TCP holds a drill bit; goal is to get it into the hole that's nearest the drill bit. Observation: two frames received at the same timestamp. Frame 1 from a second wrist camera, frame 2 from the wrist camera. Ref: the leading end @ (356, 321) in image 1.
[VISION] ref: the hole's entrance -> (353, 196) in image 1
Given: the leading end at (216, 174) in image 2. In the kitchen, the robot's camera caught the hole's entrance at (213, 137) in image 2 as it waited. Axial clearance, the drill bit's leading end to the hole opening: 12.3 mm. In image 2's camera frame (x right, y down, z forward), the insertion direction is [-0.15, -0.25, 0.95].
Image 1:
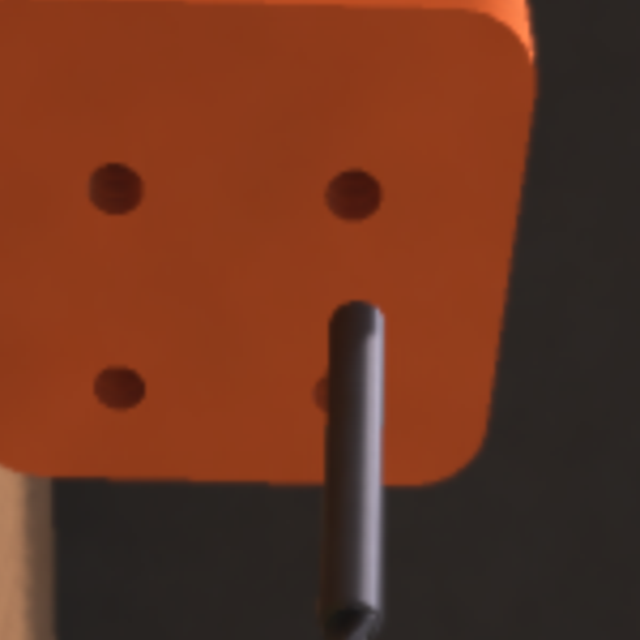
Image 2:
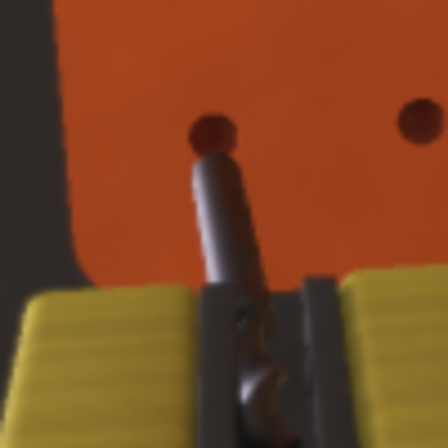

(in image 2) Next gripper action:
Swing the drill bit's tail end 2.1 degrees to the left, pivoting on its leading end. Shift the drill bit 1.3 mm further from the camera. Then push it straight in.
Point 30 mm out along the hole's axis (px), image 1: (364, 485)
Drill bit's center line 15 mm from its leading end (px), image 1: (353, 472)
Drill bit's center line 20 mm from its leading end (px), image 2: (236, 276)
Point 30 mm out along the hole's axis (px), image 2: (225, 283)
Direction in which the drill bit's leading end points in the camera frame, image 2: [-0.19, -0.25, 0.95]
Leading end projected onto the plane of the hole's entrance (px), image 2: (212, 121)
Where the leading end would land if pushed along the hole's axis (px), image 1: (352, 212)
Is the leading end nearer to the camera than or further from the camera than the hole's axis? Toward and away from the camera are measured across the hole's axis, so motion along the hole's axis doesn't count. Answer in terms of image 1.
Further
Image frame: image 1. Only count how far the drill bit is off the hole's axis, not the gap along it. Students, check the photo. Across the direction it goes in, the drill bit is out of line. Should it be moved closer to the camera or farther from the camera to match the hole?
Closer
